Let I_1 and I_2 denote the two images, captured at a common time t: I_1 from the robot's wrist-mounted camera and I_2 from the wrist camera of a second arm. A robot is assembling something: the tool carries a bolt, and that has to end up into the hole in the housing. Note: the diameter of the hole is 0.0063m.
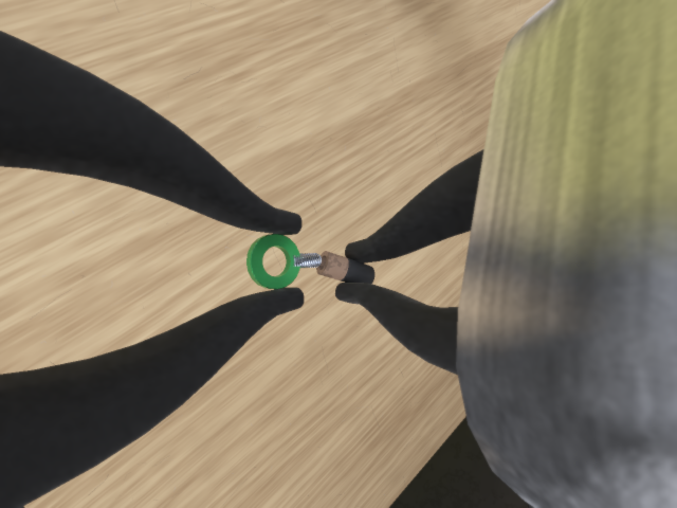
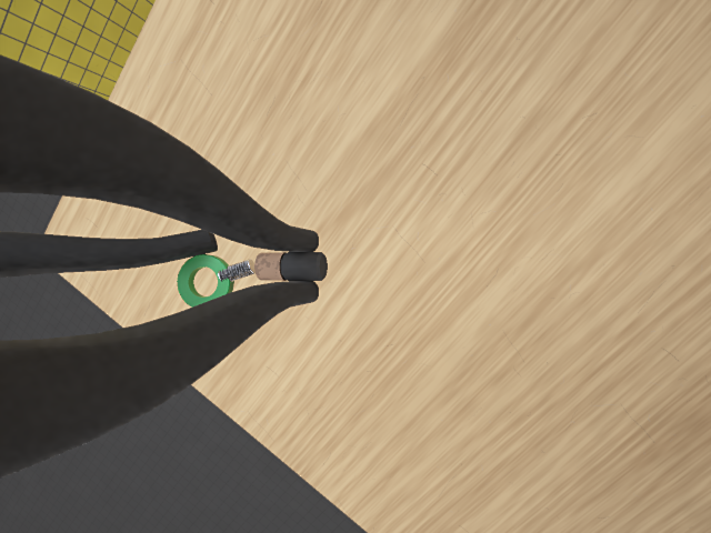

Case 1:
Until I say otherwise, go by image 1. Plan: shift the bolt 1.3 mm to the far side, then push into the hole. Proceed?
No. Tilt the bolt's rear end 16° toward the top of the picture and 12° to the far side, pivoting on its leading end. Then make that move, and slide it straight in.

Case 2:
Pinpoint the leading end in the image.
(317, 260)

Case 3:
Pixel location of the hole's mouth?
(322, 262)

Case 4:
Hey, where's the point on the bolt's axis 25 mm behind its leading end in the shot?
(259, 261)

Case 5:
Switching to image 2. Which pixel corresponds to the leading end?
(252, 266)

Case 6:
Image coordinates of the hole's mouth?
(261, 266)

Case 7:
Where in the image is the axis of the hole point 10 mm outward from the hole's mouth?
(237, 266)

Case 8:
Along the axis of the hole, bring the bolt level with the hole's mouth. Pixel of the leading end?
(260, 266)

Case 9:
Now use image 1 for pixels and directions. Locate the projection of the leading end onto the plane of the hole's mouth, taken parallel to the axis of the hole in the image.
(323, 262)
